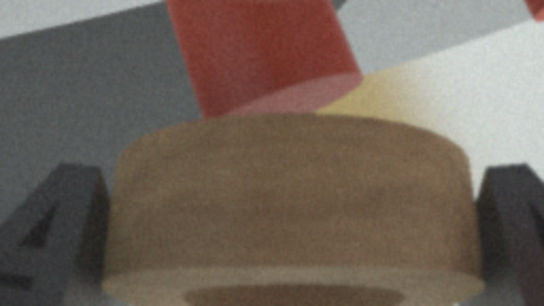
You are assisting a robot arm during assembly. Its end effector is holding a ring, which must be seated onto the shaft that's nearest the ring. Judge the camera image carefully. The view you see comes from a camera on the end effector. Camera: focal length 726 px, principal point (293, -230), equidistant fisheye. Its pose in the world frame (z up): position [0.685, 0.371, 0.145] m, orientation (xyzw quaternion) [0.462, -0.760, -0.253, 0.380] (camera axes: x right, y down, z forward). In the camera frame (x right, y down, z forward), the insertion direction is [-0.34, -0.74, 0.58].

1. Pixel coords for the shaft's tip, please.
(286, 107)

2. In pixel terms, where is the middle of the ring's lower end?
(293, 180)

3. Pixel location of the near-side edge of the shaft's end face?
(281, 90)

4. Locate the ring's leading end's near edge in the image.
(282, 111)

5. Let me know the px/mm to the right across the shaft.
11.6

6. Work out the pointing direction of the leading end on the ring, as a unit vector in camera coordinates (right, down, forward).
[0.00, -0.62, 0.78]

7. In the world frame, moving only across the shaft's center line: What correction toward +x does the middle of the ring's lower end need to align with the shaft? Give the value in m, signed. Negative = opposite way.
0.0017

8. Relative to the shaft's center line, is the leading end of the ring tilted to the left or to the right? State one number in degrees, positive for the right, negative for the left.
19

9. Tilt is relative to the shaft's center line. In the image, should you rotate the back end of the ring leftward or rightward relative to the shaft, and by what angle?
Rightward, 19°

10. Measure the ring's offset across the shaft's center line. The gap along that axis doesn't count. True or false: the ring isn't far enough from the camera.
False

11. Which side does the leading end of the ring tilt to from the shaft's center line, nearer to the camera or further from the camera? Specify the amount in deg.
15° further

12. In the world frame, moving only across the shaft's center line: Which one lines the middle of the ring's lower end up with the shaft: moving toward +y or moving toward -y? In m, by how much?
0.0022 m -y

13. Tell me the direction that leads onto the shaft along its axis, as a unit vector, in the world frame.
[0.00, 0.00, -1.00]

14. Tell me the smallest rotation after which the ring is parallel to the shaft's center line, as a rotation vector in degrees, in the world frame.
[15, -19, 0]

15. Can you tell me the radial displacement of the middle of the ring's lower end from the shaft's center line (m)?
0.0028
